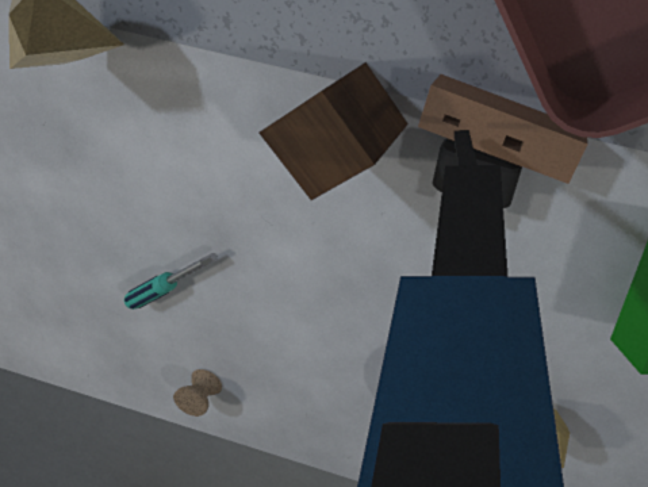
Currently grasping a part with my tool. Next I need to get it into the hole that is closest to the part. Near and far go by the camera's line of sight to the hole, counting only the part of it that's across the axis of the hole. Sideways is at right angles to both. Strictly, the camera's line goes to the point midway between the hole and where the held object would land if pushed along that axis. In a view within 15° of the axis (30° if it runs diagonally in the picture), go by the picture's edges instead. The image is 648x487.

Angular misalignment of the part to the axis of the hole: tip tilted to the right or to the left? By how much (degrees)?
14 degrees left
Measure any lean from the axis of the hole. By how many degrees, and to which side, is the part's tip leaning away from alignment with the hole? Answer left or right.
14 degrees, left
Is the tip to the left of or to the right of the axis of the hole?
right
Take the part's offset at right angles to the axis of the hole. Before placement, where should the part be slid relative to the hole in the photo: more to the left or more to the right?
It should be slid more to the left.
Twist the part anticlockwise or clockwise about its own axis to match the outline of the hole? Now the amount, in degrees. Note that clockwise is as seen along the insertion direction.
19 degrees clockwise
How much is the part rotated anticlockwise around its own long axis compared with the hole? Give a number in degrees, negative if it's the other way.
19
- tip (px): (461, 132)
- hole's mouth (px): (451, 120)
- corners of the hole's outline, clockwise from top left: (444, 113), (460, 119), (458, 127), (442, 121)
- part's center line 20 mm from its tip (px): (464, 150)
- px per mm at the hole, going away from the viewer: 1.9
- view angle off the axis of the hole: 23 degrees
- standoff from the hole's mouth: 10.0 mm
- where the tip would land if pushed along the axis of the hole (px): (465, 125)
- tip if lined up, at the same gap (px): (447, 127)
